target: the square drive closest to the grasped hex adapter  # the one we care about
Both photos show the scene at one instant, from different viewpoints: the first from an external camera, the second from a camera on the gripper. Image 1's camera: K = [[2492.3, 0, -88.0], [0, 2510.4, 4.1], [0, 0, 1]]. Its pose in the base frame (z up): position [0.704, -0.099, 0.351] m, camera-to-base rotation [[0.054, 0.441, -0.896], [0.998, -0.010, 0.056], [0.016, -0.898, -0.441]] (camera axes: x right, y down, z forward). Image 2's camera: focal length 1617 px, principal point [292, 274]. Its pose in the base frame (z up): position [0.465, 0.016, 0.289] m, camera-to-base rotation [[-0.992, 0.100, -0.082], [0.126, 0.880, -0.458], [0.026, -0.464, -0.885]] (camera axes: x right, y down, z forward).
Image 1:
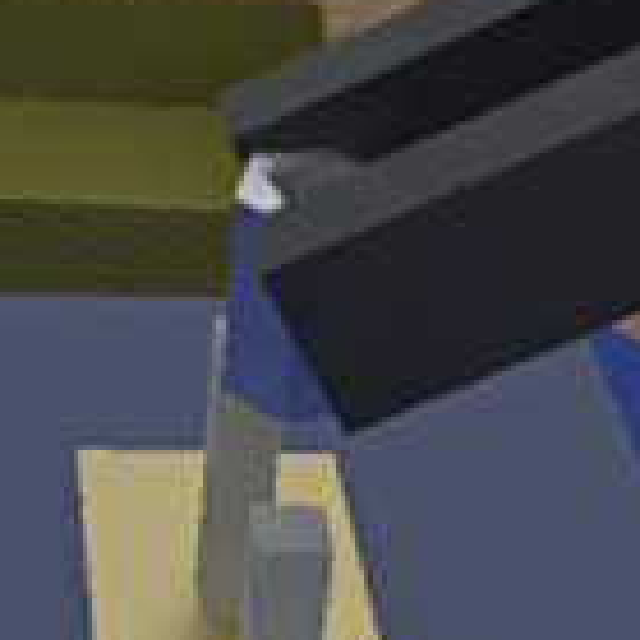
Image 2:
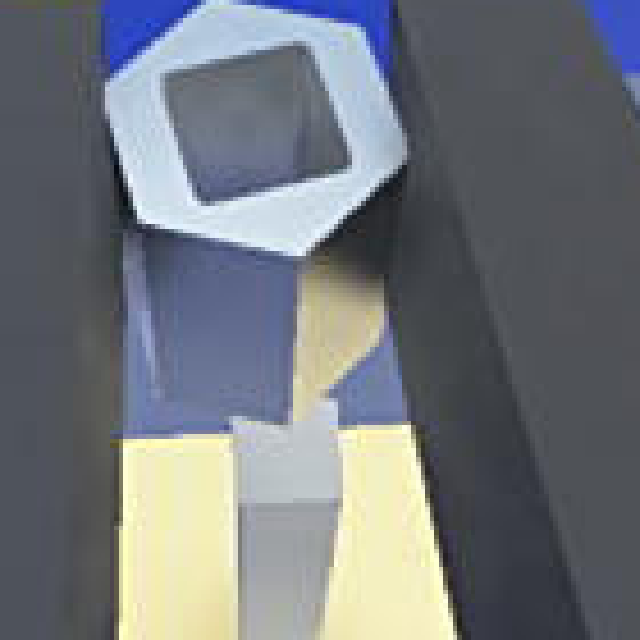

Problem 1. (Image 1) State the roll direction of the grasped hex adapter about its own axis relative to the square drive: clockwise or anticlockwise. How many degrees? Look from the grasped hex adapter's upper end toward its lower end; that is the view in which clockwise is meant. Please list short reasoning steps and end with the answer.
Across its lower end, its midline runs from [225, 390] to [369, 372]
Matched to the square drive, that would run from [221, 380] to [373, 382]
So it's rolled about 13° anticlockwise
Answer: anticlockwise, 13°
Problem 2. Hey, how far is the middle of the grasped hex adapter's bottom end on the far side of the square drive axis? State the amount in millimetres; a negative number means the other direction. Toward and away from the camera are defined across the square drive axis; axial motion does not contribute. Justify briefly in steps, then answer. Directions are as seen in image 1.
Image 1: lower end at [297, 381], square drive at [291, 527]
Image 2: lower end at [252, 314], square drive at [287, 450]
Let g be the gap along the axis, d the offset away from image 1's camera, and s the offset to the right in image 1
s ≈ -1.1 mm
In image 1 it looks 17.0 mm out along the axis: 0.8 g + 0.61 d = 17.0
In image 2 it looks -3.3 mm across the axis (right is positive): 1.0 d - 0.07 s = -3.3
Solving: g = 23.8 mm, d = -3.4 mm
Answer: -3.4
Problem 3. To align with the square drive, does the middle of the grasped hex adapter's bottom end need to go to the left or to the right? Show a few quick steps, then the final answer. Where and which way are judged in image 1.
Lower end at [297, 381], square drive at [291, 527]
Gap along the axis ≈ 23.9 mm
Pushed straight on, it lands at [281, 543]
Its miss has a component of 9.0 px to the left
Scale that way ≈ 8.15 px/mm
Offset = 9.0 / 8.15 = 1.1 mm
Answer: right
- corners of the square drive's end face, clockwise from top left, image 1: [249, 503], [324, 504], [335, 552], [258, 551]
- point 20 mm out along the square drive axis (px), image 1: [305, 394]
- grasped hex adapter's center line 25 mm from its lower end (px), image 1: [315, 200]
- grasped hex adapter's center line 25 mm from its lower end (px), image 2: [254, 134]
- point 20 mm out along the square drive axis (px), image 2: [293, 355]
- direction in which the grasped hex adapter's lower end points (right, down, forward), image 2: [-0.03, 0.46, 0.89]
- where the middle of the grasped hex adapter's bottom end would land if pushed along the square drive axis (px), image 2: [251, 434]
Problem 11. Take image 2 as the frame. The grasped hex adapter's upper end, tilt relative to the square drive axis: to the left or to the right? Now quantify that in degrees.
0°
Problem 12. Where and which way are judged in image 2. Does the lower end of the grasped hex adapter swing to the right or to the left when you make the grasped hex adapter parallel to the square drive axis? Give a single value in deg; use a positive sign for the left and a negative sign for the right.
0
